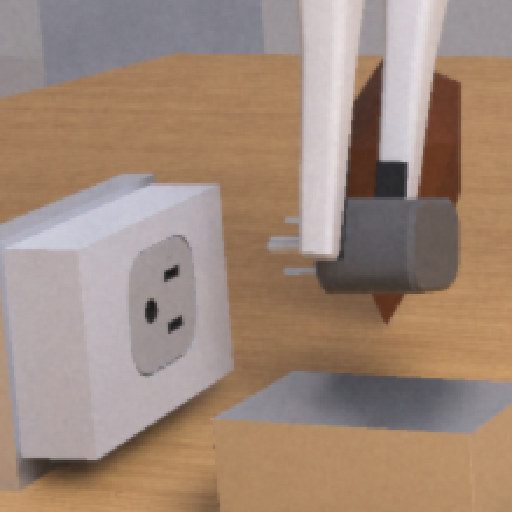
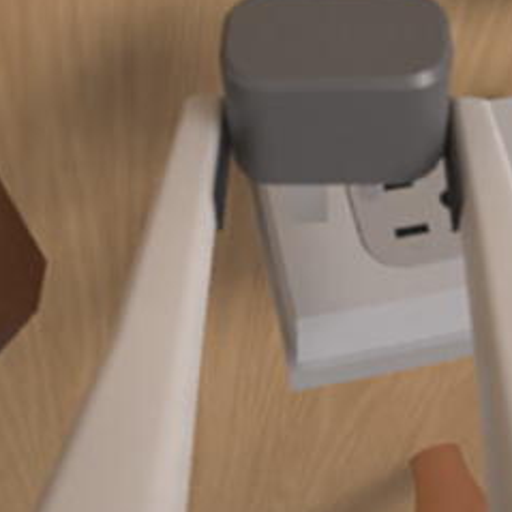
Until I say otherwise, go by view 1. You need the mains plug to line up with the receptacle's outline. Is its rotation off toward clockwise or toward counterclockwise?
It's off toward clockwise.
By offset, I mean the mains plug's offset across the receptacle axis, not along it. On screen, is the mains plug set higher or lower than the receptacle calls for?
higher
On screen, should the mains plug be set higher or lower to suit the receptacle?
lower
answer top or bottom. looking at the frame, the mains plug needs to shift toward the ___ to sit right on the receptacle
bottom
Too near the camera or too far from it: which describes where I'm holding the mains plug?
Too far from it.
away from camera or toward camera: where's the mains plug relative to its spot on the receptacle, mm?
away from camera, 19.2 mm
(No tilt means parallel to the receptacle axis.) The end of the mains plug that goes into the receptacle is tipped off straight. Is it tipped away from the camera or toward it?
toward
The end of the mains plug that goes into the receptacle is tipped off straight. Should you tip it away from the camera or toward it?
away
